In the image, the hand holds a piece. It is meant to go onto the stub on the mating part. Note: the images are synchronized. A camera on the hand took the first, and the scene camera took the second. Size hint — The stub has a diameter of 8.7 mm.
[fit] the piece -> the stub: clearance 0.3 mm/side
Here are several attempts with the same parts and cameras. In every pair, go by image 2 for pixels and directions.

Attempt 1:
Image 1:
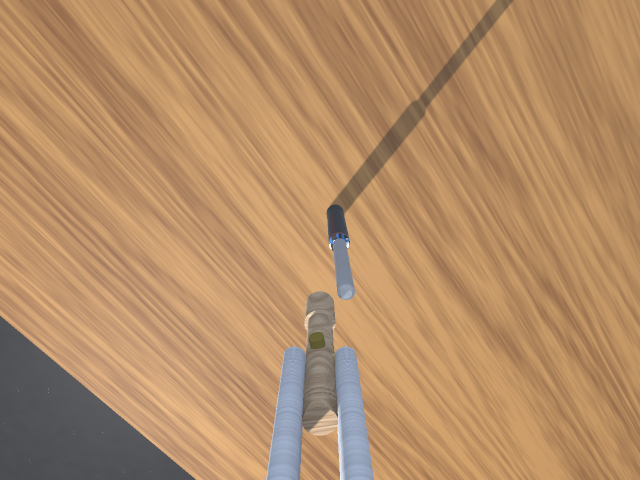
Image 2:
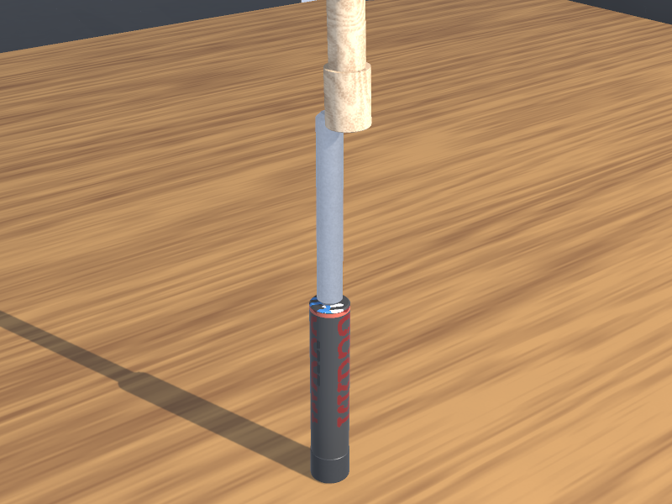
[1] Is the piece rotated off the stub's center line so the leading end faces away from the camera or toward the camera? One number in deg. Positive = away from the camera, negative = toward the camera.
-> 0
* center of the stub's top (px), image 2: (329,112)

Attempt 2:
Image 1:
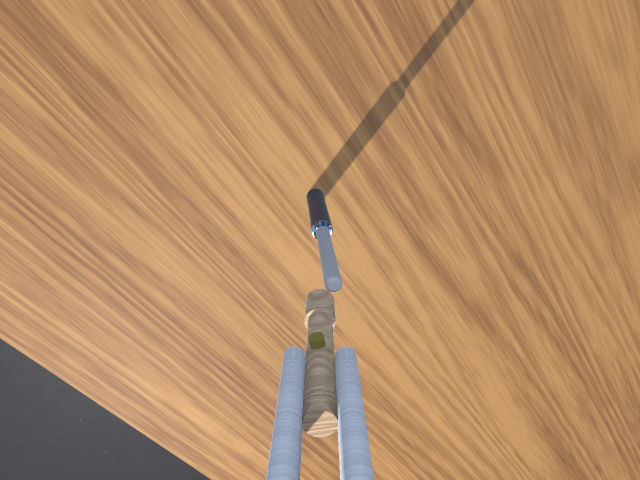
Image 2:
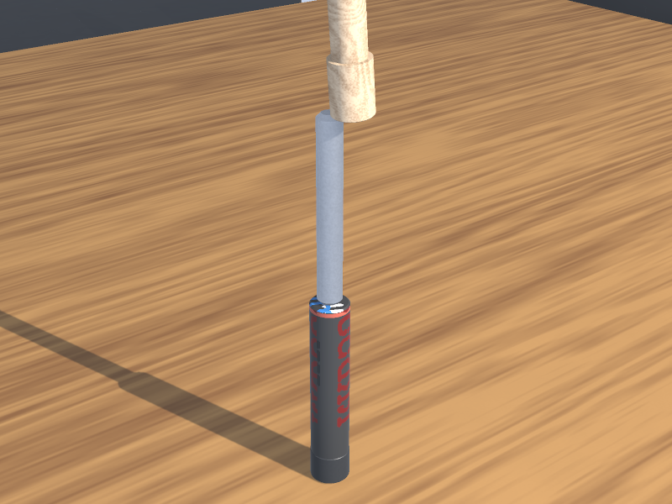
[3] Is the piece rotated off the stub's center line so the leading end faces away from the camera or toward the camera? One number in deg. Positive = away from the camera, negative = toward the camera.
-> 5
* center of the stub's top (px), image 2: (329,112)
